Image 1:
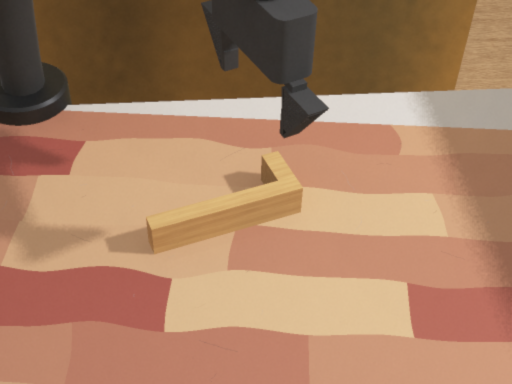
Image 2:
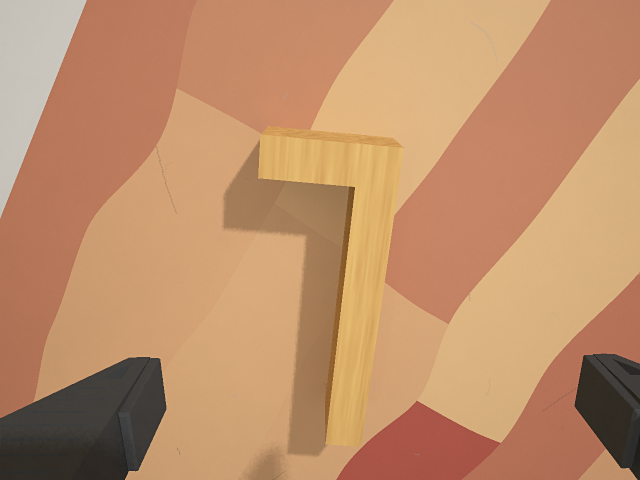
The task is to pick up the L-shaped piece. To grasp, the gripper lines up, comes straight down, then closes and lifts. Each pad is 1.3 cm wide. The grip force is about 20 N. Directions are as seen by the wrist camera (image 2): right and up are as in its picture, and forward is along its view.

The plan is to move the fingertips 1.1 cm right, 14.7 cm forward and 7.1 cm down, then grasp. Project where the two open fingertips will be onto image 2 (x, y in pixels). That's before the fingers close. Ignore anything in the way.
(275, 439) and (451, 438)

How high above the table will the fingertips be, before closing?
0.8 cm

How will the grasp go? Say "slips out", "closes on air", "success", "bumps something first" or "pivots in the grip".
closes on air

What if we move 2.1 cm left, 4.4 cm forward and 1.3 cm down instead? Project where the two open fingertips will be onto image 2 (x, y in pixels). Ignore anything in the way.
(139, 384) and (433, 382)

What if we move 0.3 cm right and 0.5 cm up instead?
(179, 361) and (593, 358)

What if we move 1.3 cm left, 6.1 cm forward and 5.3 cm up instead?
(180, 175) and (445, 173)
